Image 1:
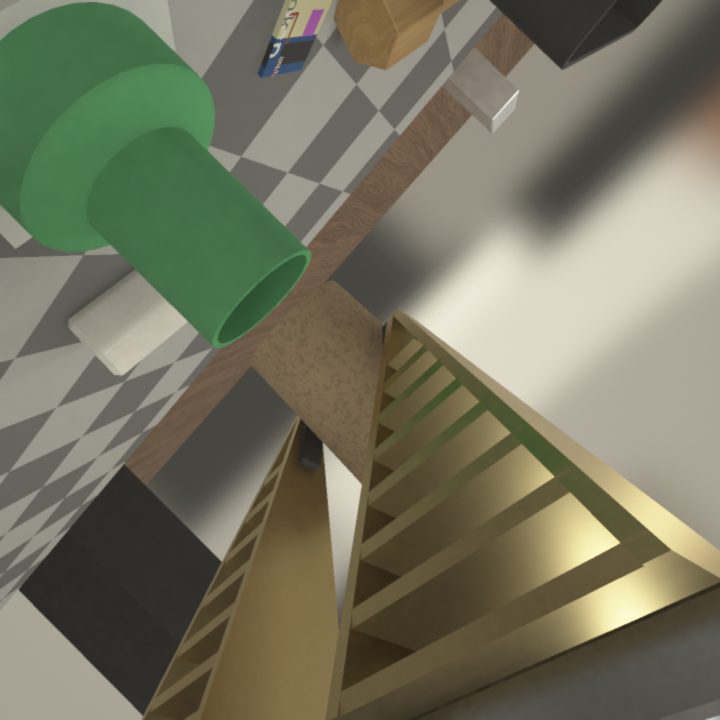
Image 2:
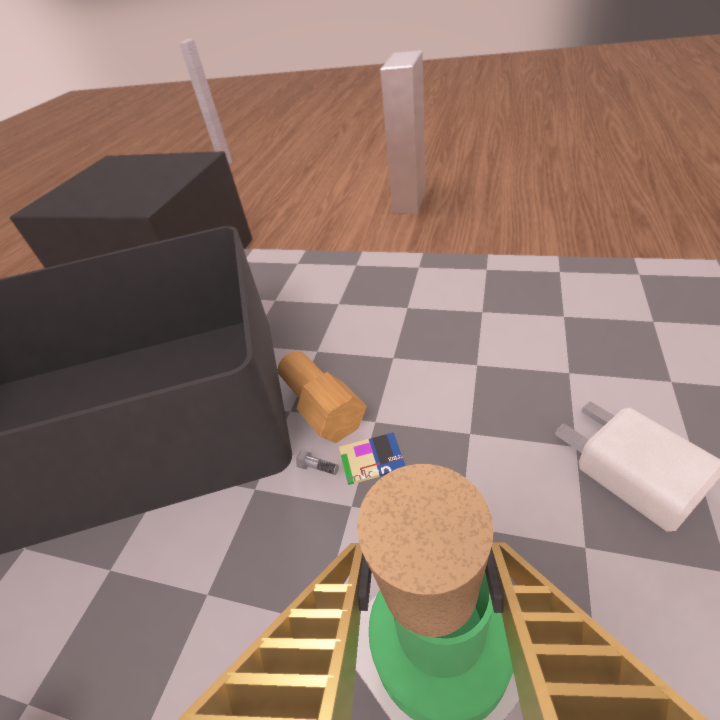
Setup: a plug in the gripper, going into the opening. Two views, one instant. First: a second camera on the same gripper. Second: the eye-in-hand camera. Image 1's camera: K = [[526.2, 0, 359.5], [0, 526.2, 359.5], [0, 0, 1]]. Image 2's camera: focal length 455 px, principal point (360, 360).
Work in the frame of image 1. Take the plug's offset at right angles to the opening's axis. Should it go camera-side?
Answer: No.
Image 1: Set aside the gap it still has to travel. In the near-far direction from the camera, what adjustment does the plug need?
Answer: Move it farther from the camera.
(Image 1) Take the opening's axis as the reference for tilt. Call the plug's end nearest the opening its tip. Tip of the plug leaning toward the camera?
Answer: No
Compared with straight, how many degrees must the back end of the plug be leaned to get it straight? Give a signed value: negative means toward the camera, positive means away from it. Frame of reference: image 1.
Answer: +2°
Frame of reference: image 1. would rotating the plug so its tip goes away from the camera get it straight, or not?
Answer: no
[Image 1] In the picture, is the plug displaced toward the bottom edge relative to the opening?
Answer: No
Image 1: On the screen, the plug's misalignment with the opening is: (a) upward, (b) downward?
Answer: (a) upward
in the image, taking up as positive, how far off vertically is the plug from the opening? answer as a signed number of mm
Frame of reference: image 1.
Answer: +1.0 mm
